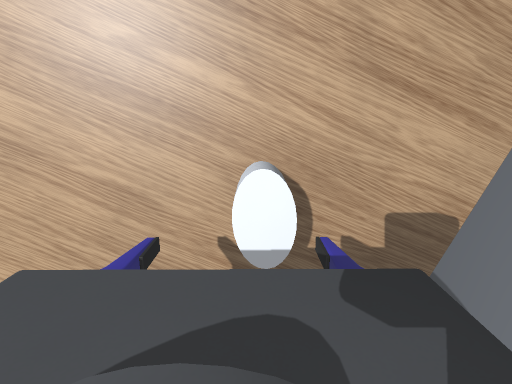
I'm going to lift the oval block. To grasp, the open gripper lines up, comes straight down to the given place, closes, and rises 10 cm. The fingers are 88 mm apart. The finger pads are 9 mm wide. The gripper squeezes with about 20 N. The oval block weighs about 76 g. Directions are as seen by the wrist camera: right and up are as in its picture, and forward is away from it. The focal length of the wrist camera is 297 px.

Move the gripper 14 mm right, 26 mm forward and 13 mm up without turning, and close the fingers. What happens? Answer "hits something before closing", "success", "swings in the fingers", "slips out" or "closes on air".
closes on air

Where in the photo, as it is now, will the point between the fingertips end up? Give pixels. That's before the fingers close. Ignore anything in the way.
[262, 217]

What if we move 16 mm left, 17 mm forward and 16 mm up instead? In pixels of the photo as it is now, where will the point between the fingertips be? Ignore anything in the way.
[213, 213]

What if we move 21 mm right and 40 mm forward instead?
[271, 233]
